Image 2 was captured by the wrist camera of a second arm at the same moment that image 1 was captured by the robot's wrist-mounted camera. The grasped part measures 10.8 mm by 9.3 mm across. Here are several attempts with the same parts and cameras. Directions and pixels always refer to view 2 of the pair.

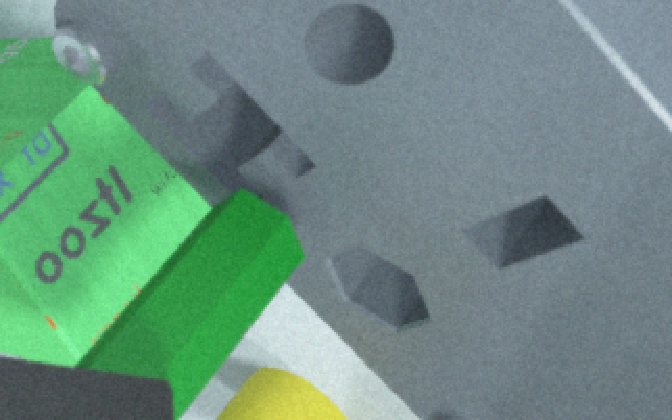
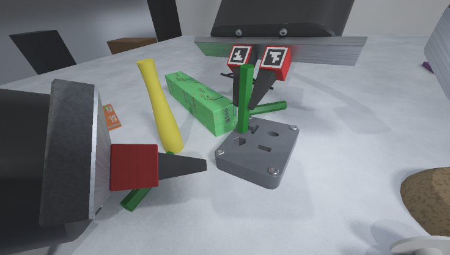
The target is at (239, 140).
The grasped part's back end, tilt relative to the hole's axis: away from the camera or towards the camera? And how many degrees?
Towards, 1°
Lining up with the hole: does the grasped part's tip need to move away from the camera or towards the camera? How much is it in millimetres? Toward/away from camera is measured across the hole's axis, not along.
Towards, 12.7 mm
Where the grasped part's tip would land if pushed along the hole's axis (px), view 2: (242, 132)
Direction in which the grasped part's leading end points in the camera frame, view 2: [0.03, 0.75, 0.67]

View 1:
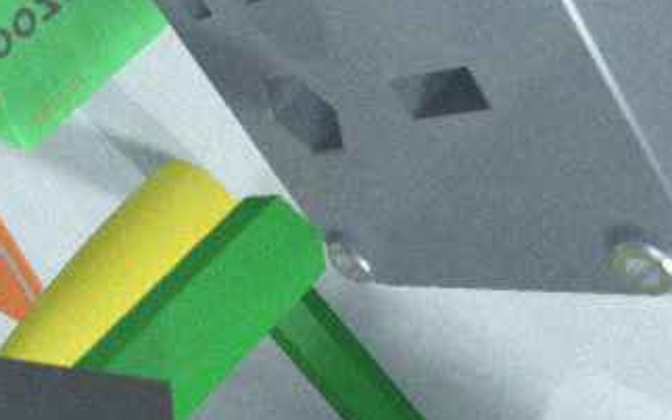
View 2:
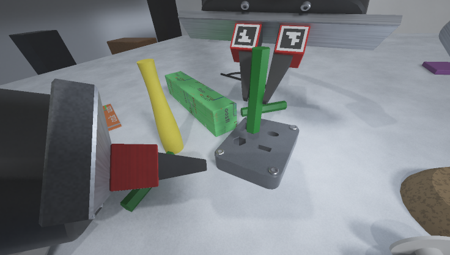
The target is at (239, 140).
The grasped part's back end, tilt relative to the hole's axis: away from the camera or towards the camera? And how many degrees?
Away, 2°
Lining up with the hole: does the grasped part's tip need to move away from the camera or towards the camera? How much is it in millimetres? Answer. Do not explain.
Away, 7.4 mm
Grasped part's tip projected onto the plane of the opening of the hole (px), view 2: (251, 146)
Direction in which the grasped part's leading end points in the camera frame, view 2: [0.04, 0.78, 0.63]

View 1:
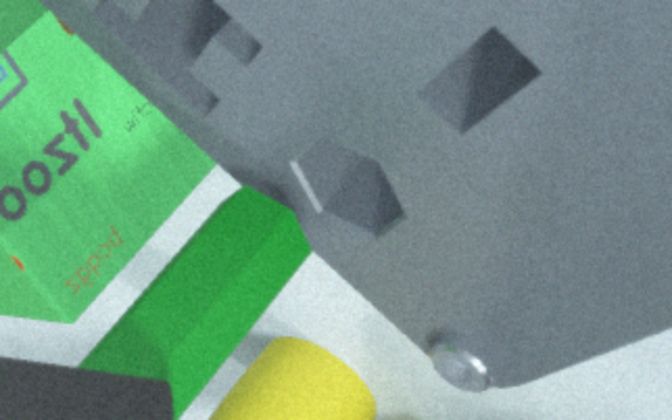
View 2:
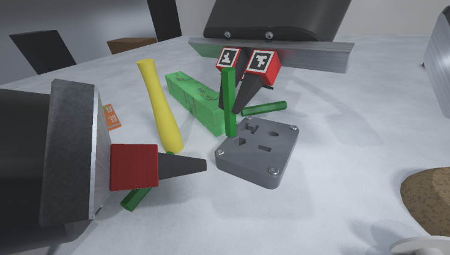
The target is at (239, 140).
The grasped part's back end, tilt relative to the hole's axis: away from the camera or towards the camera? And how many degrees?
0°
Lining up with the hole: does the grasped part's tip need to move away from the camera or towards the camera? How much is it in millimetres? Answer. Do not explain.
Towards, 7.1 mm
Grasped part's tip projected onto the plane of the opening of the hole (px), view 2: (231, 136)
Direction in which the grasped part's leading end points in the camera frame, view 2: [0.08, 0.76, 0.64]

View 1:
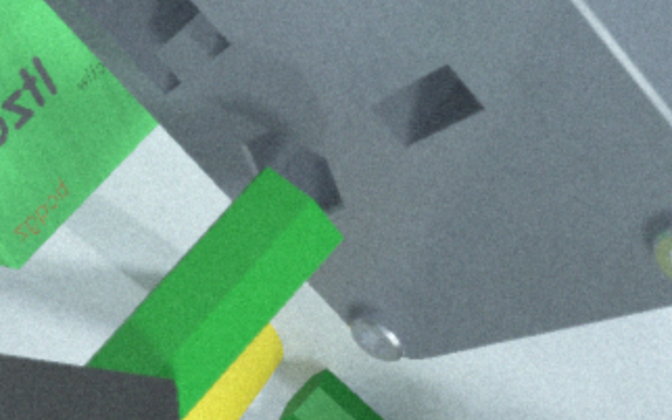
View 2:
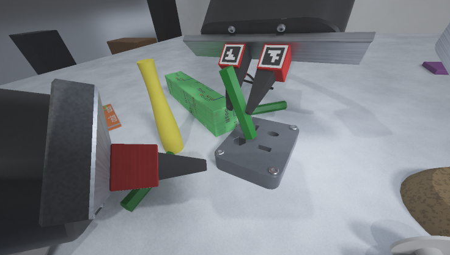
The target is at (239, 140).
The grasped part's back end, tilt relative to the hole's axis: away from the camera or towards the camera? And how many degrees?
Away, 6°
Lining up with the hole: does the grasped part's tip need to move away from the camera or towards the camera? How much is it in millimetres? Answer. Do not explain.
Away, 4.2 mm
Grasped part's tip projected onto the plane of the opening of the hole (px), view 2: (250, 144)
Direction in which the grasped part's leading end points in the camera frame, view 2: [0.40, 0.78, 0.48]

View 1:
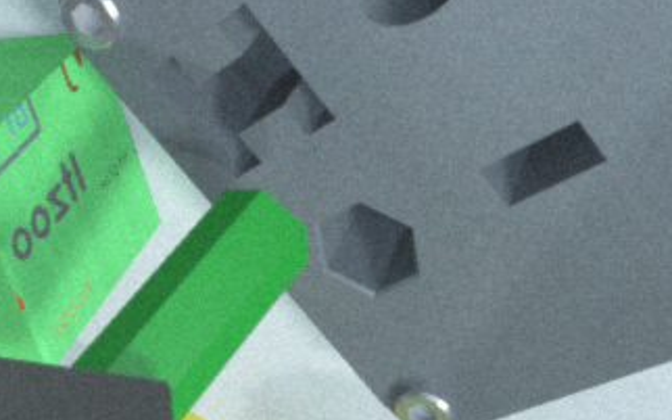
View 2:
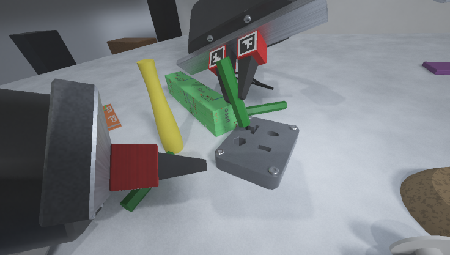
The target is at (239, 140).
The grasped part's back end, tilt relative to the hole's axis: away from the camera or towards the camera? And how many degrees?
Away, 8°
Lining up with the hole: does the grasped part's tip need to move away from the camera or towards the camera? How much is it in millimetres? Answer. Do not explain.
Towards, 10.4 mm
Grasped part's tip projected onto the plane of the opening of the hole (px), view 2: (244, 133)
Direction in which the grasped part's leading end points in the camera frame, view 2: [0.37, 0.81, 0.46]
